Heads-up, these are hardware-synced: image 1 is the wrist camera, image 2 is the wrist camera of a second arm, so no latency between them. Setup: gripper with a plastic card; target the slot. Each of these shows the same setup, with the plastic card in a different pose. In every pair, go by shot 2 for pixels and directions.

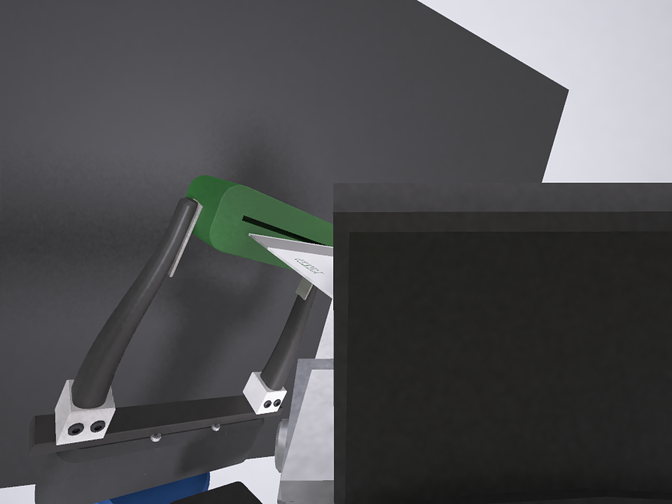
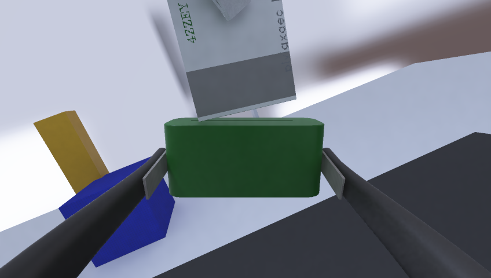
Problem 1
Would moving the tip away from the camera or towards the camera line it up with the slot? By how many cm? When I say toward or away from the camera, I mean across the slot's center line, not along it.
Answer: 0.16 cm away
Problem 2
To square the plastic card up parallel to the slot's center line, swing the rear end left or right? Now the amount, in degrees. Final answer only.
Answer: 11.7° right
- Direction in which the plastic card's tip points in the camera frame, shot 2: [0.20, 0.95, 0.25]

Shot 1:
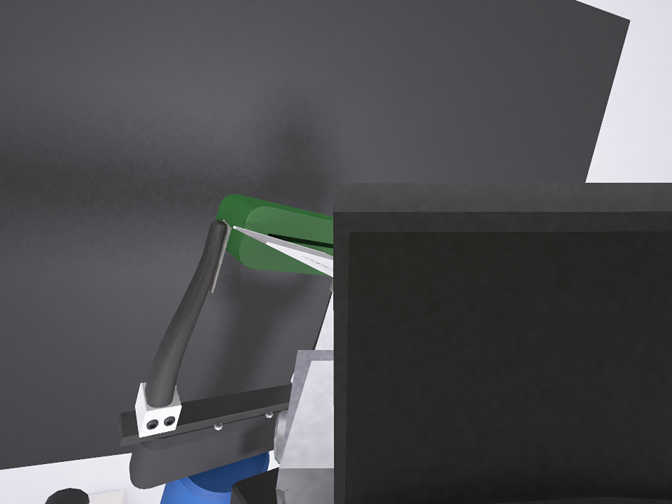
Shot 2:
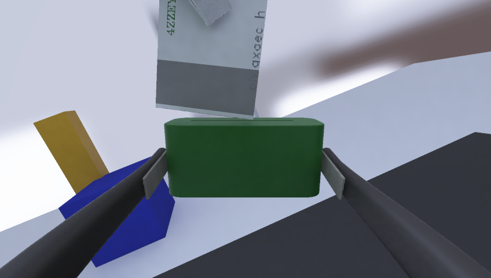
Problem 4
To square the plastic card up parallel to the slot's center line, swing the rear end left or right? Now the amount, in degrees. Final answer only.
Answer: 6.6° left
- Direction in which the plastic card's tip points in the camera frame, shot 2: [-0.11, 0.97, 0.20]

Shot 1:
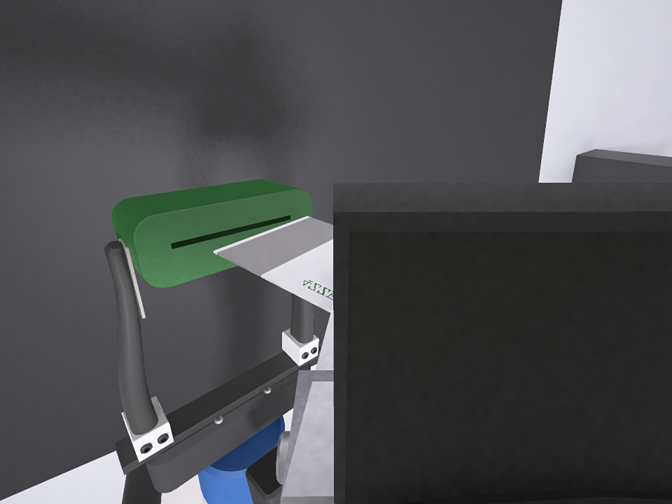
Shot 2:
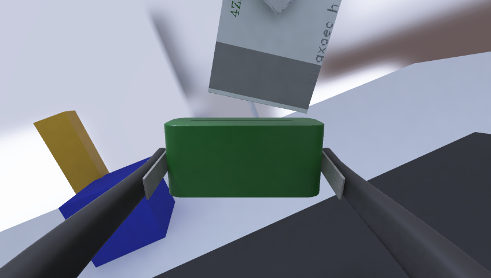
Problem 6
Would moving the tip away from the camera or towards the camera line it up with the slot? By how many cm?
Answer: 0.02 cm away
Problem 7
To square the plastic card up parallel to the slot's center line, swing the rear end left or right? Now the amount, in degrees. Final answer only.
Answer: 12.2° left
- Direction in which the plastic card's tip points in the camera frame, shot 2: [-0.21, 0.92, 0.32]

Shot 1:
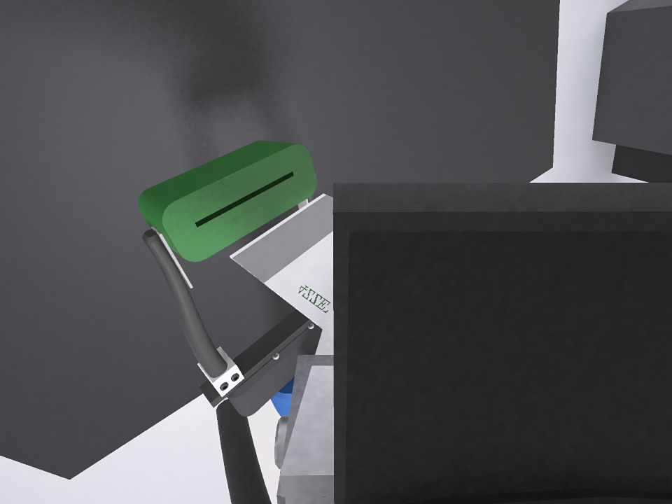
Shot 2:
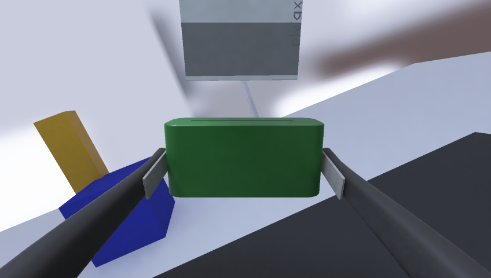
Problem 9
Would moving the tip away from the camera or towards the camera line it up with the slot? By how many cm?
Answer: 0.93 cm away
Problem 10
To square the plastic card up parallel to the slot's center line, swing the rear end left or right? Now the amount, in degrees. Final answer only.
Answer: 0.3° right
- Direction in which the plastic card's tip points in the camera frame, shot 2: [0.00, 0.94, 0.34]
